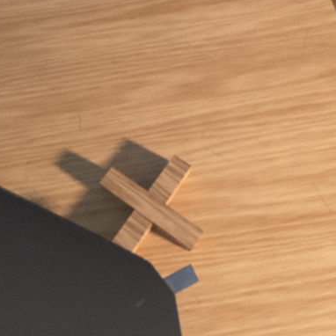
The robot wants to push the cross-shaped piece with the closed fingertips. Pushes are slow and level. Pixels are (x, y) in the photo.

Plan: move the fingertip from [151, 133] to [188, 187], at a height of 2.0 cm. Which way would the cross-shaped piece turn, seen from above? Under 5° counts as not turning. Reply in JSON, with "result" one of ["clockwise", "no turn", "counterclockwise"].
{"result": "clockwise"}
